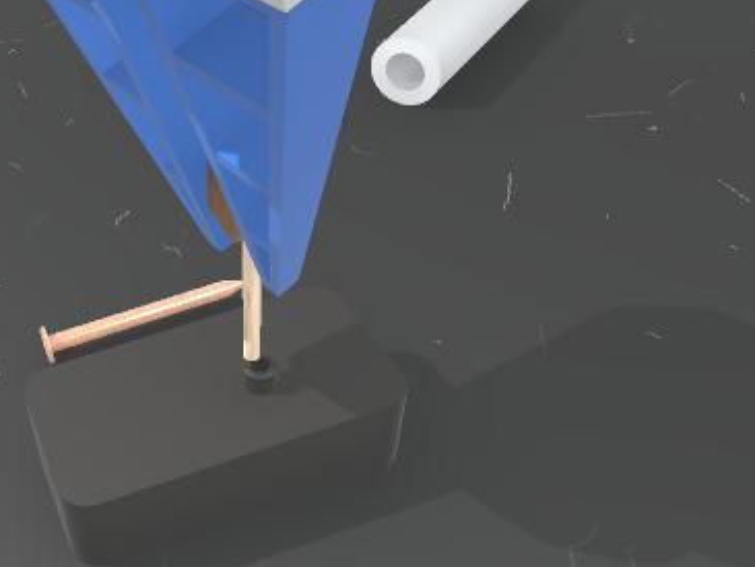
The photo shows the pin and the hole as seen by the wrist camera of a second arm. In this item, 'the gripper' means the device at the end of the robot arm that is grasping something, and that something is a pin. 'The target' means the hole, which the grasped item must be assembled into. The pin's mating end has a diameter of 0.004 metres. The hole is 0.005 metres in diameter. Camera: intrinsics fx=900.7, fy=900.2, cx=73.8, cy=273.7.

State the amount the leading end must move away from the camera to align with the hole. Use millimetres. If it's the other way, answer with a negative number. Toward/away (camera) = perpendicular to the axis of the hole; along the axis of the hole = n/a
-1.0
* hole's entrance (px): (260, 364)
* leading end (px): (251, 354)
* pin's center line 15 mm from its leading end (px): (251, 310)
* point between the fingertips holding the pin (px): (251, 259)
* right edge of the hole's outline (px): (270, 365)
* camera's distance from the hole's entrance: 22.5 cm
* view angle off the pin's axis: 43°
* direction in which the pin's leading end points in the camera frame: [0.13, 0.74, 0.66]
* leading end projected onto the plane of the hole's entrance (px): (251, 361)
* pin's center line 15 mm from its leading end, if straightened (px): (251, 310)
